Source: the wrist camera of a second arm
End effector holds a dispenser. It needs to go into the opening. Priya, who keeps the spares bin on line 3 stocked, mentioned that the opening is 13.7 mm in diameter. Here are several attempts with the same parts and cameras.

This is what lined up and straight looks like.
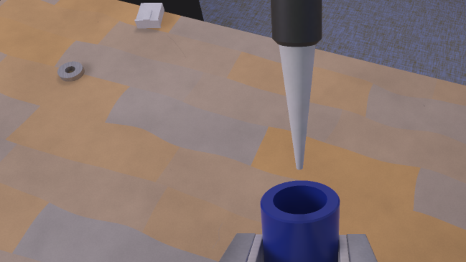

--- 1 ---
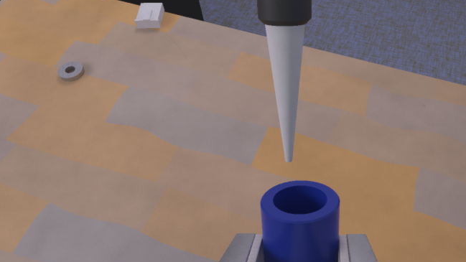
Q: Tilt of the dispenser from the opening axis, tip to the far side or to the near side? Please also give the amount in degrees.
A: near side, 0.9°
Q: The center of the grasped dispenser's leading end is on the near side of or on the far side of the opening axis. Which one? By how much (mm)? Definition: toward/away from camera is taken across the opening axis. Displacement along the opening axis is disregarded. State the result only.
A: near side, 5.3 mm
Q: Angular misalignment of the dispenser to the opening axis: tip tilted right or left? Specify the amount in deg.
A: left, 0.2°
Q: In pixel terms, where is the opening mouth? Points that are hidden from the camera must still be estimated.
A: (300, 199)
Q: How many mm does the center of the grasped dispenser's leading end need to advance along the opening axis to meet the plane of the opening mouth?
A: 13.5 mm
